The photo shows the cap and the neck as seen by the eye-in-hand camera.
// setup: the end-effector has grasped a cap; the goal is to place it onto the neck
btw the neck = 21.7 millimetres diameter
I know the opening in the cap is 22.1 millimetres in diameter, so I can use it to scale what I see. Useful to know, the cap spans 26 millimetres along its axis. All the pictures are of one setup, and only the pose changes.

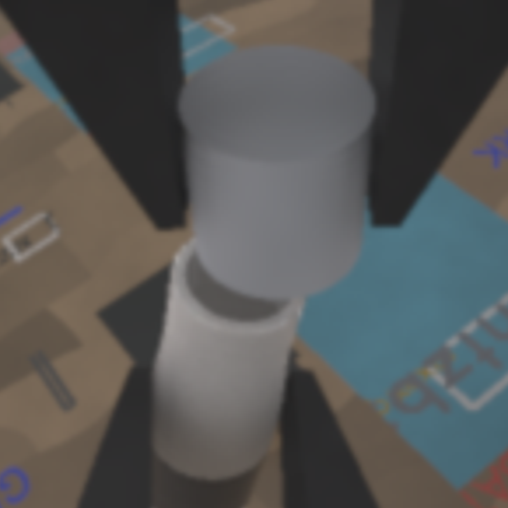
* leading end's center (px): [278, 235]
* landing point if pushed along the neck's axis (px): [268, 273]
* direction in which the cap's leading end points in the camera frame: [0.02, 0.59, 0.81]

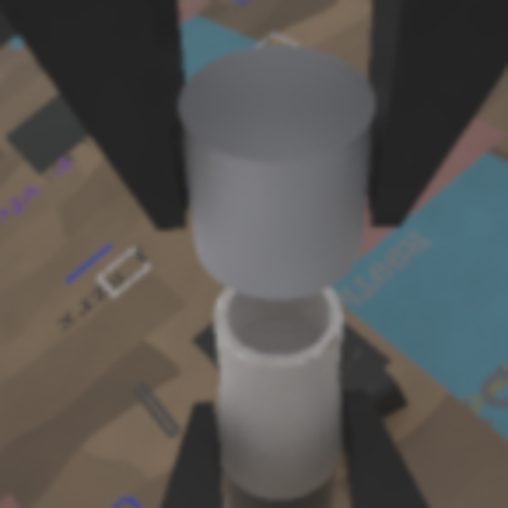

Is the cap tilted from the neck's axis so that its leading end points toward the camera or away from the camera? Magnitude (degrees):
0°
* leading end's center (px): [278, 235]
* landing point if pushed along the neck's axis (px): [279, 312]
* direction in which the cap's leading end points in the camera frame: [0.02, 0.59, 0.81]

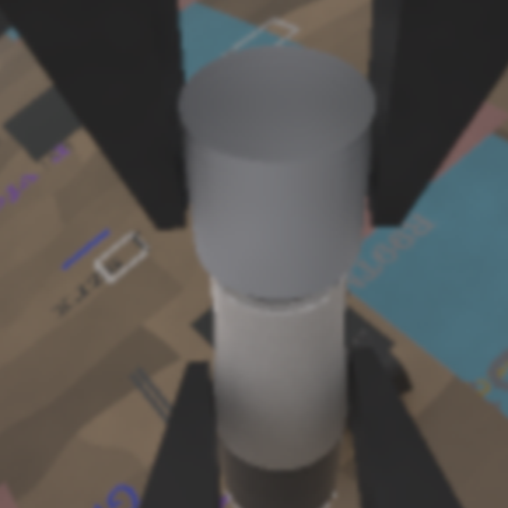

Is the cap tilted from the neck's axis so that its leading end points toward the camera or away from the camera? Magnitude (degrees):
0°
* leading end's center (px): [278, 235]
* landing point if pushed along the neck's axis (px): [278, 258]
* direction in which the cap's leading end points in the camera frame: [0.02, 0.59, 0.81]

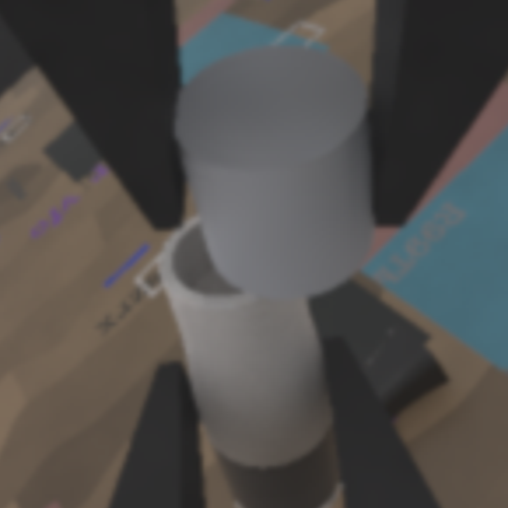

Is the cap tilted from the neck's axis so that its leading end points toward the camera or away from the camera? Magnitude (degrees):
away, 3°
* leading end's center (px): [291, 233]
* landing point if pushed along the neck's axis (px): [293, 245]
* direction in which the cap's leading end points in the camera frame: [0.14, 0.55, 0.82]

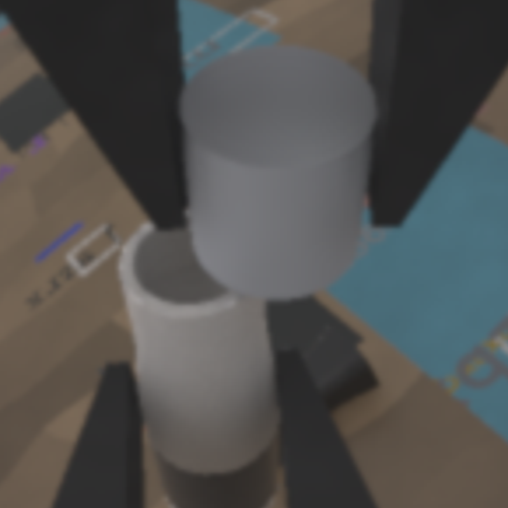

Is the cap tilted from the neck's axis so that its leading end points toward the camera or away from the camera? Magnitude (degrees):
away, 2°
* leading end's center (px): [276, 234]
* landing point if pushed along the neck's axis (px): [276, 239]
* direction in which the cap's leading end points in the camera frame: [0.00, 0.56, 0.83]

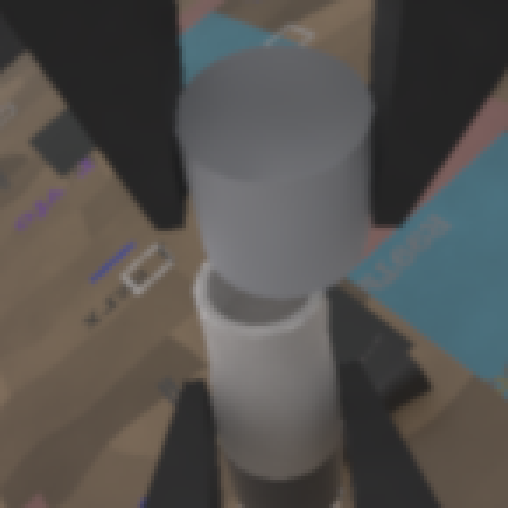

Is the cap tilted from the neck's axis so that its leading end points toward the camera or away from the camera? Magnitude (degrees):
away, 7°
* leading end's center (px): [285, 229]
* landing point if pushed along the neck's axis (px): [290, 282]
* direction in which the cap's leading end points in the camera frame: [0.08, 0.49, 0.87]

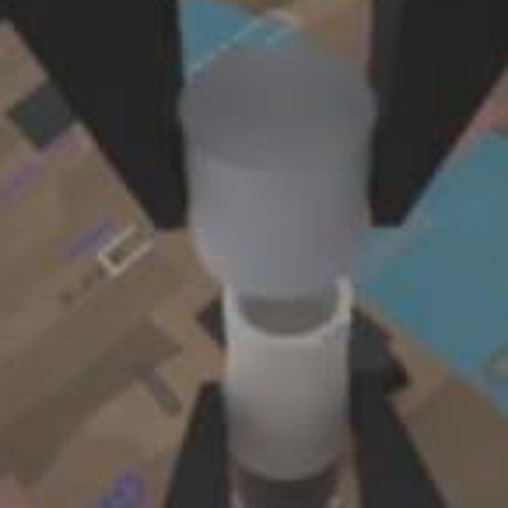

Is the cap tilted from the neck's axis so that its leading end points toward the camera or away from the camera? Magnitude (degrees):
away, 2°
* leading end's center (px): [277, 232]
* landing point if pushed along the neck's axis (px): [278, 296]
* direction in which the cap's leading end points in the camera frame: [0.01, 0.54, 0.84]
